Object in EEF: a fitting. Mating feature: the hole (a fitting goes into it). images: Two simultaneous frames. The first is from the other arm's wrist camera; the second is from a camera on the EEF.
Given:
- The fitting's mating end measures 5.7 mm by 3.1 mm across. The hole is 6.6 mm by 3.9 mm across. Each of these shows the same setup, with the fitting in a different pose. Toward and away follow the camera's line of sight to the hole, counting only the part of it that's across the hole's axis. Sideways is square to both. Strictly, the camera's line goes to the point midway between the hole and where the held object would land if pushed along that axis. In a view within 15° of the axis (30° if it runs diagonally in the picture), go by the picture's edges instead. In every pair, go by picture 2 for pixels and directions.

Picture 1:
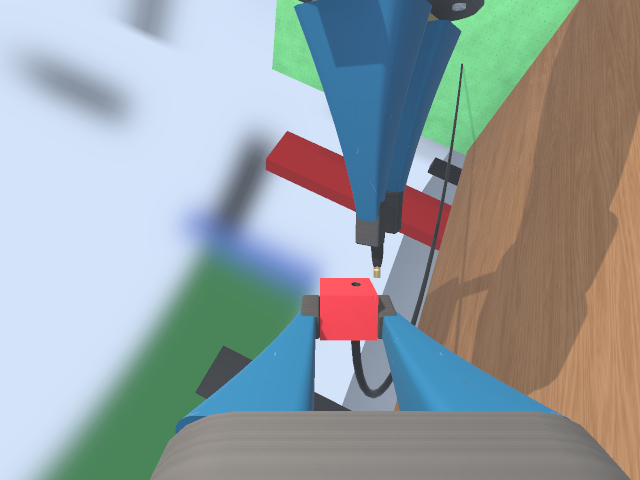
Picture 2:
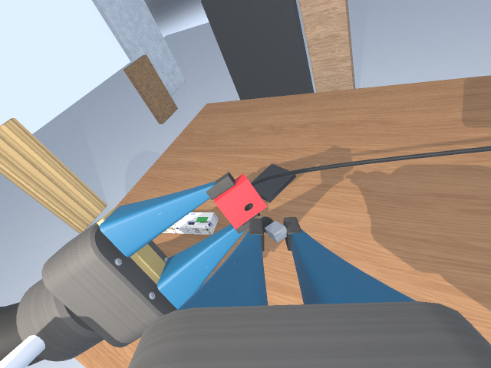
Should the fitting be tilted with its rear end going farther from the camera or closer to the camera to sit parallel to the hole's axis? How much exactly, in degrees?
1.1 deg farther
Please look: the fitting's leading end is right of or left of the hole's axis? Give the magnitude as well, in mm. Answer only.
2 mm right
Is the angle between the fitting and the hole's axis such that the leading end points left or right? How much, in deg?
12.0 deg left
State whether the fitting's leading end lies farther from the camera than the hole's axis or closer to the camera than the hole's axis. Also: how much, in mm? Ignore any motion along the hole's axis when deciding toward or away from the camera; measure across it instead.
9 mm farther
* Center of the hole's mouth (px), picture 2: (248,207)
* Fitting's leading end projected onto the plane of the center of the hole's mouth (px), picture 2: (256,217)
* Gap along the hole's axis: 3 mm

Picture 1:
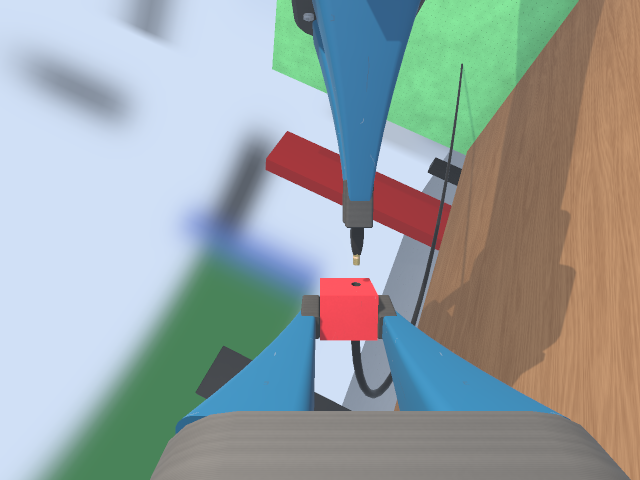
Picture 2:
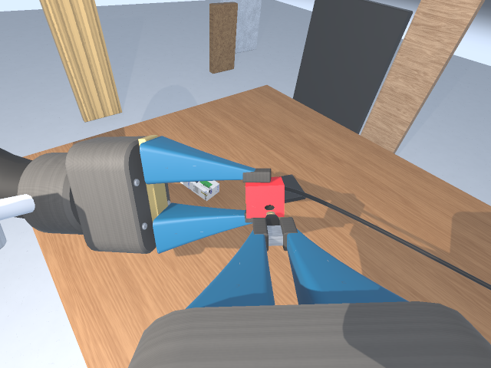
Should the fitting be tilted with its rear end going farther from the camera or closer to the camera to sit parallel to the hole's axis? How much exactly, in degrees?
0.0 deg
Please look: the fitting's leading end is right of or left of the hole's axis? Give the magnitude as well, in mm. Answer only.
0 mm
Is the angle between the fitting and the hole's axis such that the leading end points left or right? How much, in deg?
0.0 deg
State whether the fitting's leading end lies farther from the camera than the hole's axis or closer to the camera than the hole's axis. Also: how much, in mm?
0 mm
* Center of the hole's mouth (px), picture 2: (269,207)
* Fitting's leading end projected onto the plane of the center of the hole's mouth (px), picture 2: (269,207)
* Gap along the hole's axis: 9 mm

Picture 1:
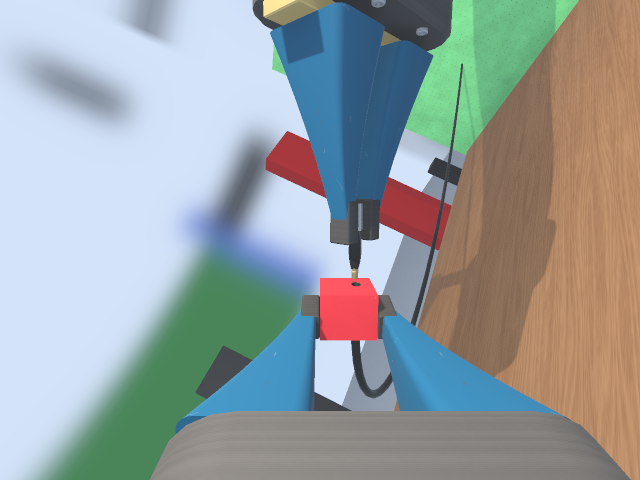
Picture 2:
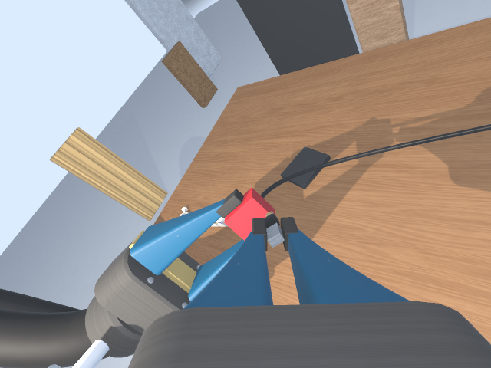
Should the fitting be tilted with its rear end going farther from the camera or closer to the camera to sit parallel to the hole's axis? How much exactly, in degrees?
1.3 deg farther
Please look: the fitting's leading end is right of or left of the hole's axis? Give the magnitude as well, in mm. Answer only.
8 mm right
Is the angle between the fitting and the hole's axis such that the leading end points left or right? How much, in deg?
1.7 deg left
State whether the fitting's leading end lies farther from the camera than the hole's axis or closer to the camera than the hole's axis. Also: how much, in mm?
6 mm closer
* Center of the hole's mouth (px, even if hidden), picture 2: (258,222)
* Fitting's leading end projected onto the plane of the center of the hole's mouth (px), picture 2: (269,213)
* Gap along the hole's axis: 0 mm

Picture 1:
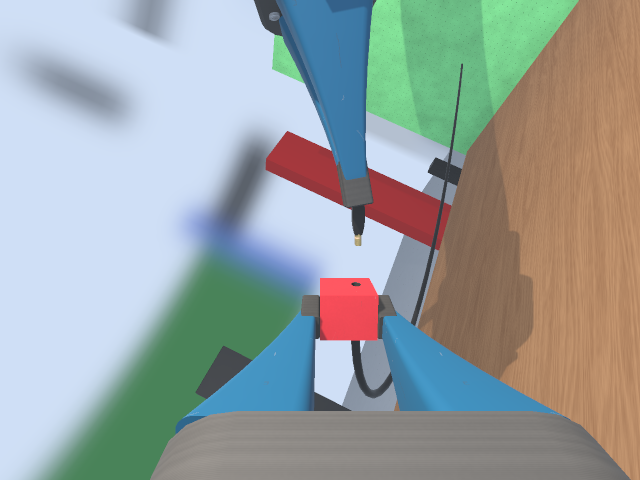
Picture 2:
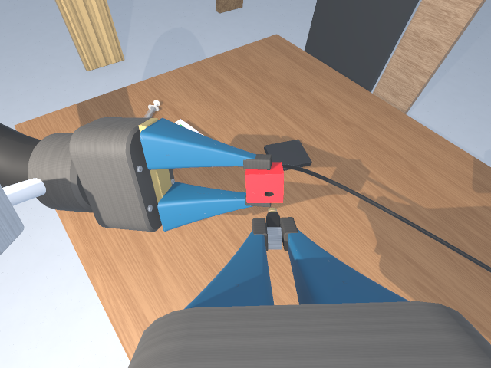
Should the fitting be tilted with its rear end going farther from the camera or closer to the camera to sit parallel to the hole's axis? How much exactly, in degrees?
1.2 deg farther
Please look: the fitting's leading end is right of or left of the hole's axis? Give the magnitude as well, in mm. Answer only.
2 mm right
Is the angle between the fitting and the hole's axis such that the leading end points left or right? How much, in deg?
0.2 deg right
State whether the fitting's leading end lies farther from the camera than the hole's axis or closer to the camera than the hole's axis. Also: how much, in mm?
1 mm farther
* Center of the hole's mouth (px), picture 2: (269,194)
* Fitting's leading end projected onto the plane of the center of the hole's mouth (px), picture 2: (271,195)
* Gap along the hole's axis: 18 mm
